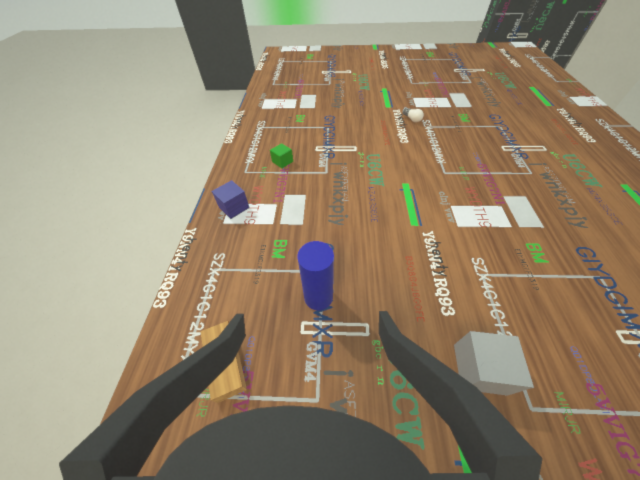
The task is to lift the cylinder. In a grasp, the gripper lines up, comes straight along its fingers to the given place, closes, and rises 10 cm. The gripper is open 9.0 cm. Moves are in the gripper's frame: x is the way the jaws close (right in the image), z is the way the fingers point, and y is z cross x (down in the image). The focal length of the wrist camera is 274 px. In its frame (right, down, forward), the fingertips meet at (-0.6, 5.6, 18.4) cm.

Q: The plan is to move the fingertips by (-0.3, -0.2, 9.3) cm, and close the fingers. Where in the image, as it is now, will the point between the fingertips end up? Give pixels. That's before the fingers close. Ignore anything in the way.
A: (312, 273)

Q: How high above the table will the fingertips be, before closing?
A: 5.2 cm

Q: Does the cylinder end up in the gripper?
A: Yes
